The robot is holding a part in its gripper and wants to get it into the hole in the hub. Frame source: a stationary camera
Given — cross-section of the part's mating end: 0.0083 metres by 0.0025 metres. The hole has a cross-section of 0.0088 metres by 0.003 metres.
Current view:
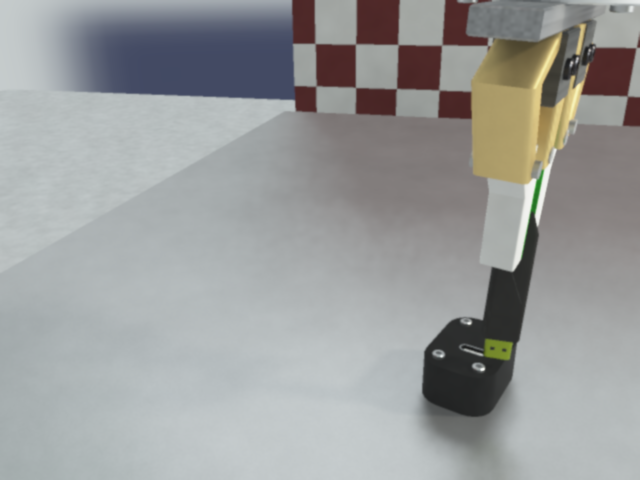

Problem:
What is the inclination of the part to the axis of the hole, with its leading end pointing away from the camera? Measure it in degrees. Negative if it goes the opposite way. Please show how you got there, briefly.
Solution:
If it were straight, the part would be seen about 57° from end-on
It's seen about 67° from end-on
Its back end leans 67 - 57 = 10° farther from the camera, so its leading end points closer to the camera
=> -10
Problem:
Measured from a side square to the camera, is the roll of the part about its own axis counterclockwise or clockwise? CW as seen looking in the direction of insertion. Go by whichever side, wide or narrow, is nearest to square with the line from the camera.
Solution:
counterclockwise
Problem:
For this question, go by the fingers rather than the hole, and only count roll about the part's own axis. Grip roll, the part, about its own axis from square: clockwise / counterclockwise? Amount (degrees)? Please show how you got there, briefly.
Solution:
Across its leading end, its midline runs from (482, 355) to (509, 359)
Square in the fingers, that would run from (483, 353) to (509, 361)
So it's rolled about 21° counterclockwise
=> 21 degrees counterclockwise
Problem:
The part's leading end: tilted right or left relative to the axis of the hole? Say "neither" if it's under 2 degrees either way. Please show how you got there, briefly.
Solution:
Leading end at (496, 357)
20 mm back along its center line: (506, 297)
If it were straight, that would be at (502, 301)
The difference has a component of 3.6 px right
At about 3.43 px/mm, that's 3.6 / 3.43 = 1.0 mm
Its back end leans asin(1.0 / 20) = 3° that way, so its leading end points left
=> left
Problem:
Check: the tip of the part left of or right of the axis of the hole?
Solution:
right
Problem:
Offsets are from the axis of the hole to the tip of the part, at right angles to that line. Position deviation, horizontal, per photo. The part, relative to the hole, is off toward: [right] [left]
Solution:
Right
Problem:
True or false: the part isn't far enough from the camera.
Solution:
True
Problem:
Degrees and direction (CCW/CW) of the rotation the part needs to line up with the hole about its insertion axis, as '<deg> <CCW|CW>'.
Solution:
24 CW
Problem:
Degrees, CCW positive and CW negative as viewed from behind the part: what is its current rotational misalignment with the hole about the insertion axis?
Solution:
24°
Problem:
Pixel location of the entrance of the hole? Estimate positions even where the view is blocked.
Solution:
(473, 350)
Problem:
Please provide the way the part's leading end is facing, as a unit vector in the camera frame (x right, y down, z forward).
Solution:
[-0.09, 0.96, 0.25]
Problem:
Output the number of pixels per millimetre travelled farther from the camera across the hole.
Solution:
1.6
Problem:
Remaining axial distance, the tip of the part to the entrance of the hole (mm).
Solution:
3.5 mm
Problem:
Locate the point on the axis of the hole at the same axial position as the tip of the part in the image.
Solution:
(474, 341)
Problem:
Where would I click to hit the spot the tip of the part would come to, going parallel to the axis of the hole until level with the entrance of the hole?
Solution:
(495, 366)
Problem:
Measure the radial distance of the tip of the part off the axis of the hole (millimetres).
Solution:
10.3
